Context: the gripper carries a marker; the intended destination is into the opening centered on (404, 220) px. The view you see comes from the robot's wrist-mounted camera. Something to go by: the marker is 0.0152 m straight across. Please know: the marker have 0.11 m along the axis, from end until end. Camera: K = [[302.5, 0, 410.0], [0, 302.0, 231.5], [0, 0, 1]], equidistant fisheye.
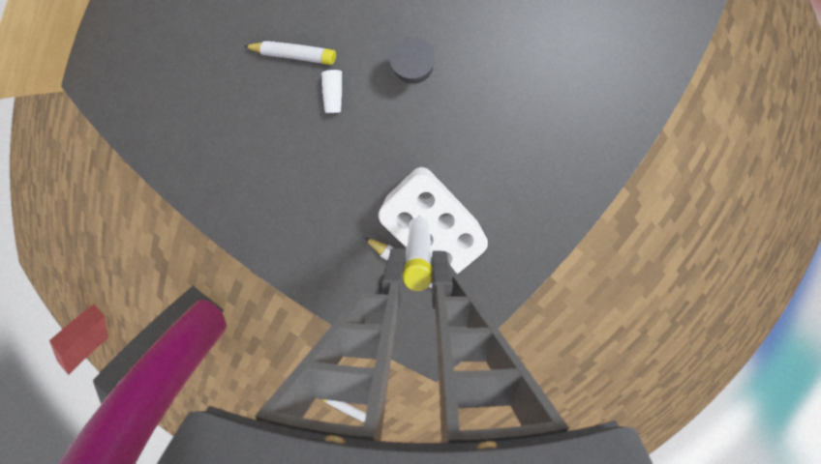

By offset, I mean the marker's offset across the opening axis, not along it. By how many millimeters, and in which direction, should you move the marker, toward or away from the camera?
10.2 mm away from the camera

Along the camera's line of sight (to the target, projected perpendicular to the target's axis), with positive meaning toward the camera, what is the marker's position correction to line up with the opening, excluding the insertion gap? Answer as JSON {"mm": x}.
{"mm": -10.2}

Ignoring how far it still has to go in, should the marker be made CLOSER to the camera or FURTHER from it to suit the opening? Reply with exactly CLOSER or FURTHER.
FURTHER

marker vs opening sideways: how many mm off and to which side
12.4 mm, right

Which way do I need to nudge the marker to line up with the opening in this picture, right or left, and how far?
Left, 12.4 mm
